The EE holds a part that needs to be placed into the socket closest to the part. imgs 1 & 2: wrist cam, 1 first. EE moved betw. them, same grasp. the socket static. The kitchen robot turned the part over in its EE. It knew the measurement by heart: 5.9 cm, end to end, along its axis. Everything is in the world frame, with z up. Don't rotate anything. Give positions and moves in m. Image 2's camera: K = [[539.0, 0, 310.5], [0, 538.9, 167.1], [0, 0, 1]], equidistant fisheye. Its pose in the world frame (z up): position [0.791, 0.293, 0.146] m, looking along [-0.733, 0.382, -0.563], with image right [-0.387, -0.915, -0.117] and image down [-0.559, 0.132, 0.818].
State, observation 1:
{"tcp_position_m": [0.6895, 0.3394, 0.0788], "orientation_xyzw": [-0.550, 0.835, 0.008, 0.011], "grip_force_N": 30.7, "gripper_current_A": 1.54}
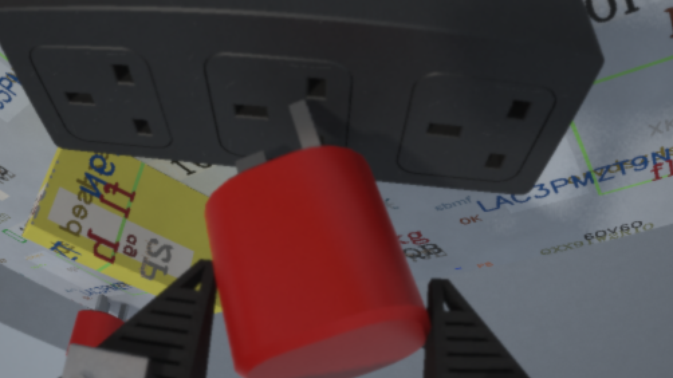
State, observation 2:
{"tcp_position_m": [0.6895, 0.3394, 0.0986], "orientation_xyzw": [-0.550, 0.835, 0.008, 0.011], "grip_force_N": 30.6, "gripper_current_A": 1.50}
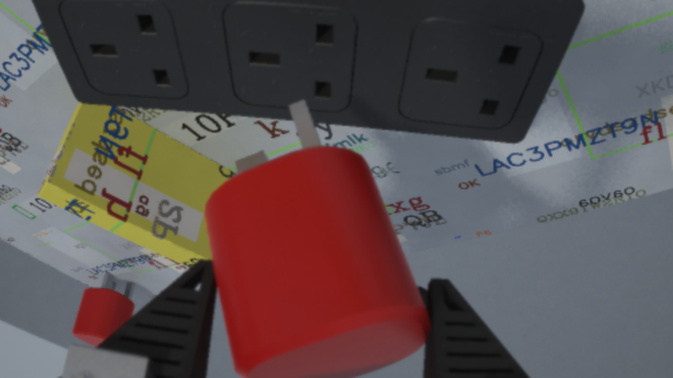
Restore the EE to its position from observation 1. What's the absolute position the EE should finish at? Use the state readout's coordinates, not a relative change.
[0.6895, 0.3394, 0.0788]
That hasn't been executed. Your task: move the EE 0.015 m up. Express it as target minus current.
[0.0000, 0.0000, 0.0150]
